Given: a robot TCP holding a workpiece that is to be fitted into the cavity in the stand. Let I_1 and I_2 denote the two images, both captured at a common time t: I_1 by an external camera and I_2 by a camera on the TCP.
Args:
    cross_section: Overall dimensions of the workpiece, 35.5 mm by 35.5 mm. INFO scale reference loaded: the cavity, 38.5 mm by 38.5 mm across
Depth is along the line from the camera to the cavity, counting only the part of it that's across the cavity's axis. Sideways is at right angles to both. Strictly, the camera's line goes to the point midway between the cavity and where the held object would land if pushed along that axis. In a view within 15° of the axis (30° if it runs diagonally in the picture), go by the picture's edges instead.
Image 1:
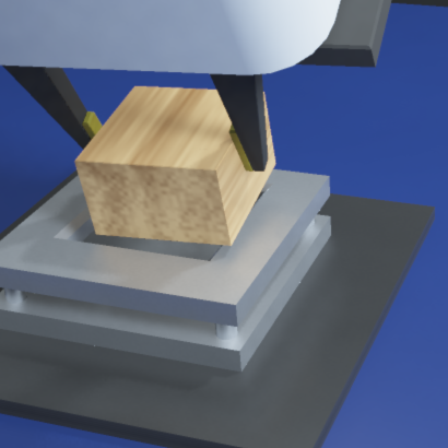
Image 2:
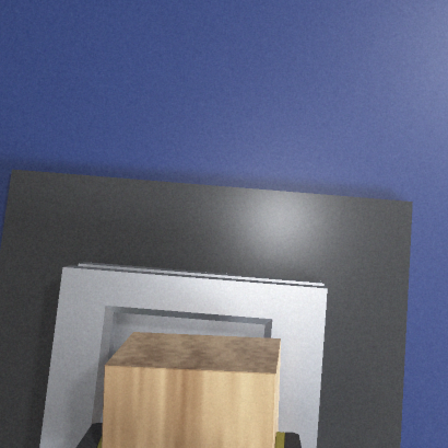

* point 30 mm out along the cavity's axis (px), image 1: (155, 101)
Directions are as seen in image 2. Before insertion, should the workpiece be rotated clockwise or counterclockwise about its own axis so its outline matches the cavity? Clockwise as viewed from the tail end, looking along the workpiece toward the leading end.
clockwise
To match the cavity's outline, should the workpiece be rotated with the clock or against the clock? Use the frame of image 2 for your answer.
with
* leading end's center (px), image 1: (189, 198)
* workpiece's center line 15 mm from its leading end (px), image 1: (177, 148)
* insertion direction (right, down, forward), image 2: [-0.01, 0.15, 0.99]
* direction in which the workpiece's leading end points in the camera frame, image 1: [0.09, 0.79, 0.61]
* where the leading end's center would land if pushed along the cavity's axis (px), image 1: (190, 213)
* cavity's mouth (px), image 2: (180, 400)
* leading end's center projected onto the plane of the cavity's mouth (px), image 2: (206, 404)
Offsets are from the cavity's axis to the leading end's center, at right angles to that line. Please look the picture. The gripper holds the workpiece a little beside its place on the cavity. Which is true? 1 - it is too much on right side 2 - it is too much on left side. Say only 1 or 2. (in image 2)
1
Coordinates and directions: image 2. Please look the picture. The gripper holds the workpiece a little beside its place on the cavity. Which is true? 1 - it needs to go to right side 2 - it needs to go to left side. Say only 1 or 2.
2
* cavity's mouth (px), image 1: (167, 209)
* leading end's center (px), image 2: (204, 409)
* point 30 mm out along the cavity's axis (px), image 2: (156, 443)
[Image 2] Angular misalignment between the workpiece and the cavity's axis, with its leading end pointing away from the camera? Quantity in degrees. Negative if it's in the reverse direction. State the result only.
-8
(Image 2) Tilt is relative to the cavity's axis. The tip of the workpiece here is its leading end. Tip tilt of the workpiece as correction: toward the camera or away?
As correction, the tip should be tilted 8° away from the camera.
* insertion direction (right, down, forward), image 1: [0.02, 0.86, 0.51]
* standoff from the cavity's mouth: 4 mm
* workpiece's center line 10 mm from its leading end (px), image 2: (197, 429)
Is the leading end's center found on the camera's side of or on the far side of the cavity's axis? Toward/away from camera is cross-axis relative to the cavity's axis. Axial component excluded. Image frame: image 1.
camera's side
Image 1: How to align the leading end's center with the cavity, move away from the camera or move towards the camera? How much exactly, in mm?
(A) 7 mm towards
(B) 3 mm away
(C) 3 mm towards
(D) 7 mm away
B
